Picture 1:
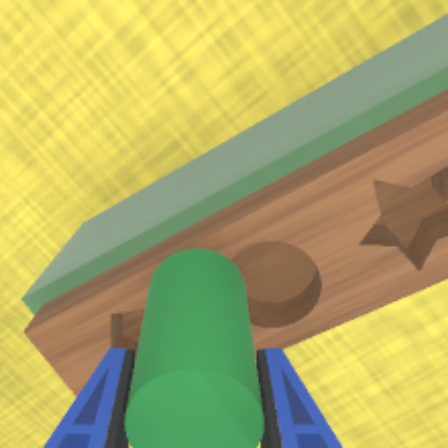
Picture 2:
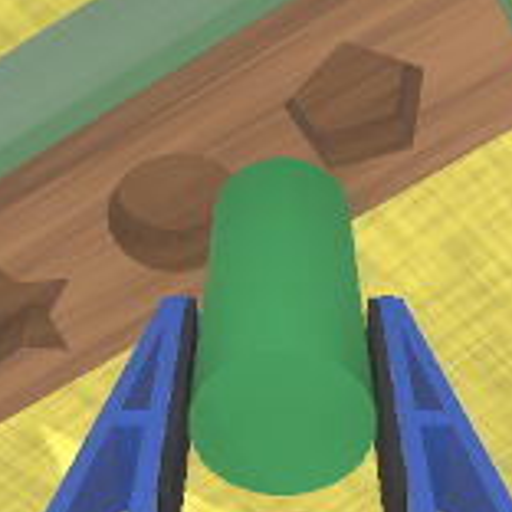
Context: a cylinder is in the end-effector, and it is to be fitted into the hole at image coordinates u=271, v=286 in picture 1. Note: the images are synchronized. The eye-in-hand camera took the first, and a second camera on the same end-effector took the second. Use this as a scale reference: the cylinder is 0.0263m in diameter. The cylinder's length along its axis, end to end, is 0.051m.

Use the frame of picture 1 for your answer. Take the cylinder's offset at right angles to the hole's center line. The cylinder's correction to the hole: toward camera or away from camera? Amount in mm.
Toward camera, 2.2 mm.
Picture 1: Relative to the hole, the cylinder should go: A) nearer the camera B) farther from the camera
A
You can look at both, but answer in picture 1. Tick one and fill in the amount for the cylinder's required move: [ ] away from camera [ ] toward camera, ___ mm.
Toward camera, 2.2 mm
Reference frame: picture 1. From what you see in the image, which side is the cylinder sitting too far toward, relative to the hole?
The left
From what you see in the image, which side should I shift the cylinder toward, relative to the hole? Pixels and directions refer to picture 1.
The right
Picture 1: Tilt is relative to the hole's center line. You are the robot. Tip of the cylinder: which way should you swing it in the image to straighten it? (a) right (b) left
a
